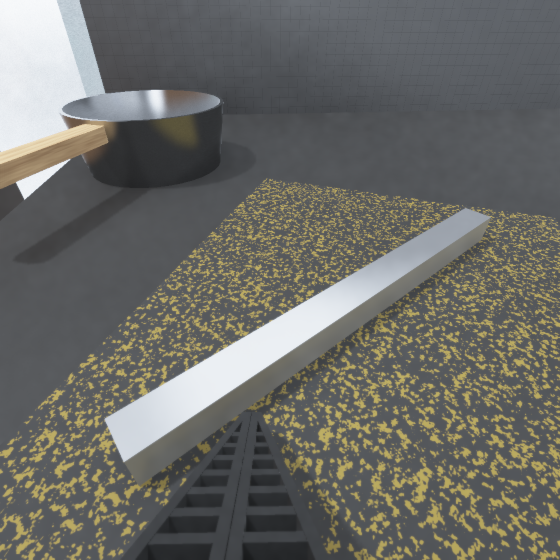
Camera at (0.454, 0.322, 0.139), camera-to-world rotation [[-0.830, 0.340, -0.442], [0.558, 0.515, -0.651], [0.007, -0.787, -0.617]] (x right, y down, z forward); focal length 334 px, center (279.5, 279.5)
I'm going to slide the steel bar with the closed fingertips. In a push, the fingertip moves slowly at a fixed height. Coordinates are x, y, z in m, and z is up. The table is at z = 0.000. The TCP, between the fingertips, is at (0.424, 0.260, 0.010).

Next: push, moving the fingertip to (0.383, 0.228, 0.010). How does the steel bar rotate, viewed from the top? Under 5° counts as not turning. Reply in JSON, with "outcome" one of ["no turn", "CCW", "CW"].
{"outcome": "CW"}

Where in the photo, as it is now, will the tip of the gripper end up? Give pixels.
(289, 334)
